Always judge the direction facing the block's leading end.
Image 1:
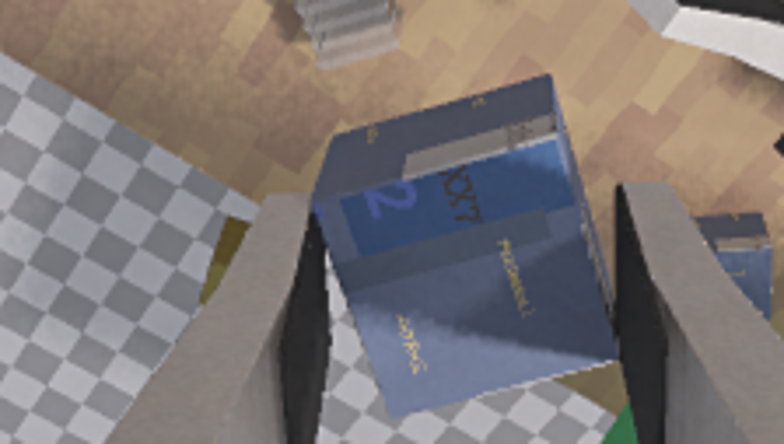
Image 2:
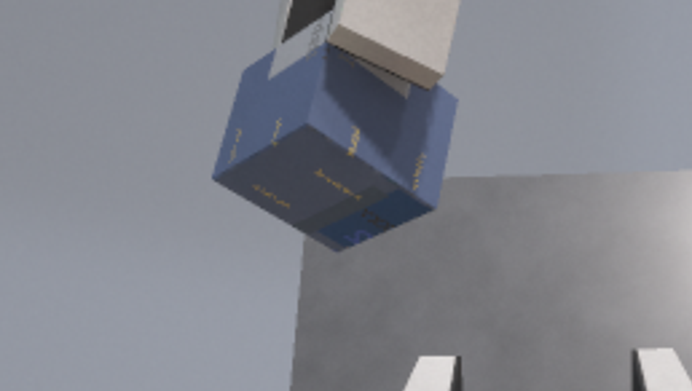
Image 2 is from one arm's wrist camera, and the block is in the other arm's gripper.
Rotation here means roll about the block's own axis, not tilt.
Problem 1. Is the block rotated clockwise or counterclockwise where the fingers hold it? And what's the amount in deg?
Clockwise, 15.1°
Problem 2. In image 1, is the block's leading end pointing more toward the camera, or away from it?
Away
